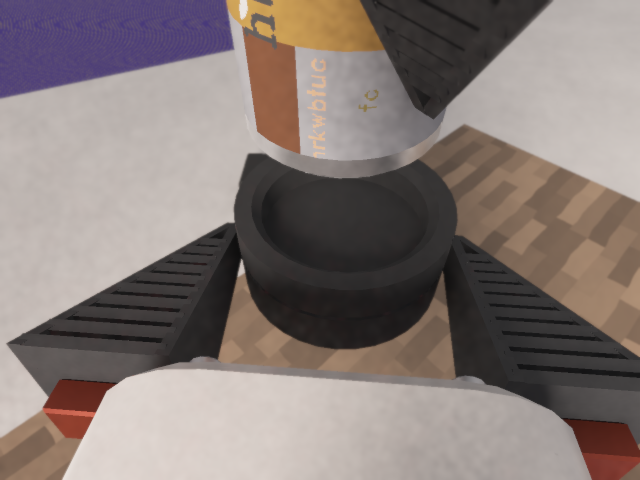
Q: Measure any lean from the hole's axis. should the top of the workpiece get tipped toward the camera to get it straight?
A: no

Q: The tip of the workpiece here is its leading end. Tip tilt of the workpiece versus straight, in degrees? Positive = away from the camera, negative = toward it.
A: +3.1°

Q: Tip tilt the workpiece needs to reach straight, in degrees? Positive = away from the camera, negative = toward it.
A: -3.1°

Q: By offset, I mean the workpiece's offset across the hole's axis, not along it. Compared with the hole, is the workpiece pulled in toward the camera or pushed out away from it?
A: Pulled in

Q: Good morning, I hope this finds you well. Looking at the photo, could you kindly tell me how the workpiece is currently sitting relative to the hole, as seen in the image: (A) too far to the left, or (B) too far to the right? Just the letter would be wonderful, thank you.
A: A

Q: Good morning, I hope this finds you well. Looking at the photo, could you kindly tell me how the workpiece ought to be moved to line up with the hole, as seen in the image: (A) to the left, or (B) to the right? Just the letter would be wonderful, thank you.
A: B

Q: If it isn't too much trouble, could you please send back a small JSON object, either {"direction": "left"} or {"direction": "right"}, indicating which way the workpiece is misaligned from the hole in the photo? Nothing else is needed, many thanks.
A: {"direction": "left"}
